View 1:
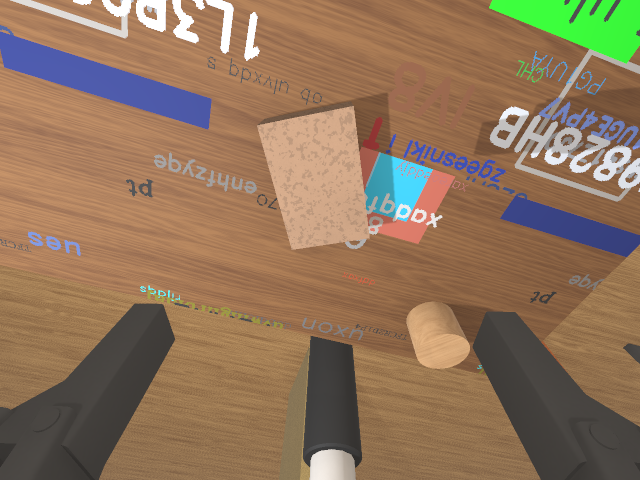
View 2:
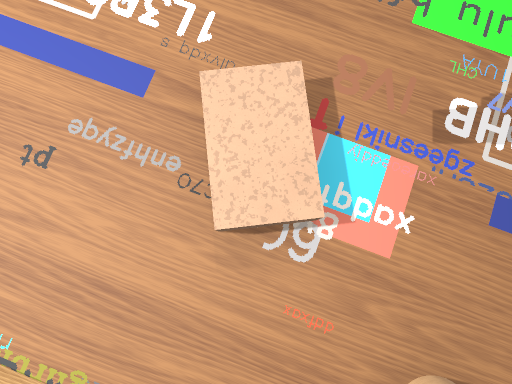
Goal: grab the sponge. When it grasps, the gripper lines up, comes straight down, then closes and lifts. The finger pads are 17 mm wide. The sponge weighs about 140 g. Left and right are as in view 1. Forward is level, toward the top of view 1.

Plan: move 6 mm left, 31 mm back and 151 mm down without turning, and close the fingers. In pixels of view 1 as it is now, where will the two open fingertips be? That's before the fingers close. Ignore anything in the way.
[256, 212] and [380, 214]

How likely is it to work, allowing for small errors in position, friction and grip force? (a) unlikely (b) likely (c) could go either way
b
